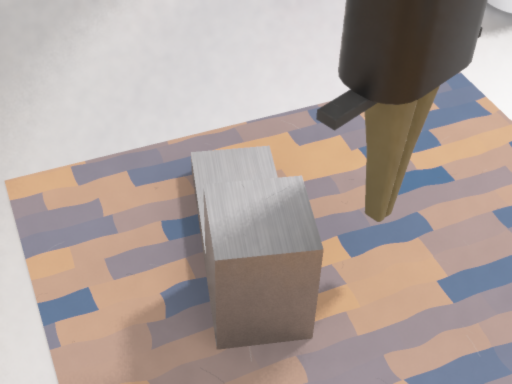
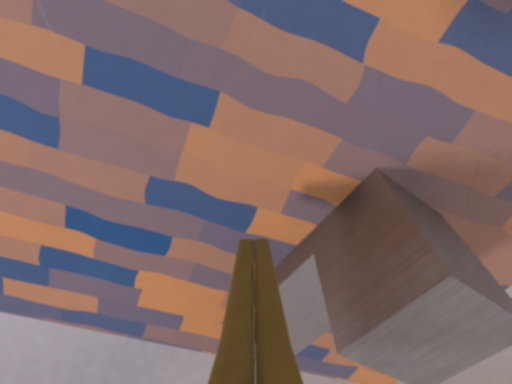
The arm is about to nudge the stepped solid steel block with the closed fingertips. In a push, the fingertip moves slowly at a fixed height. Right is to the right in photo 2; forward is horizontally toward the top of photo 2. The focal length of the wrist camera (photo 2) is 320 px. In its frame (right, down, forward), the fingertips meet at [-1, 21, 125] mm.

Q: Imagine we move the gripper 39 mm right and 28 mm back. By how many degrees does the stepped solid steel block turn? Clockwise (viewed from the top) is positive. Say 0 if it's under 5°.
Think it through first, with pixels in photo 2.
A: The push goes from [253, 246] to [343, 293].
In photo 2, it goes mostly right.
The center of mass is at [362, 283]. Projected to the push's height, it's at [372, 308].
The push's line passes through the center of mass.
Pushing right, through the center of mass, slides it with almost no turn.
Answer: 0
